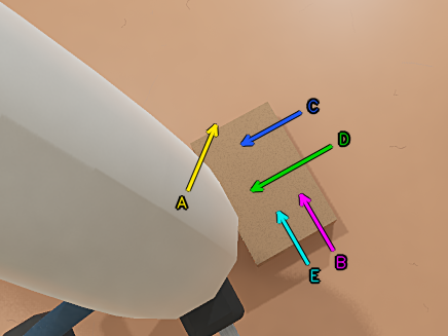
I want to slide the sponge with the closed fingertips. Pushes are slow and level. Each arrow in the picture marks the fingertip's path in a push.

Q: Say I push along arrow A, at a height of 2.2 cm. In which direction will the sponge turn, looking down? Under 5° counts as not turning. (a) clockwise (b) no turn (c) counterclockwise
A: a
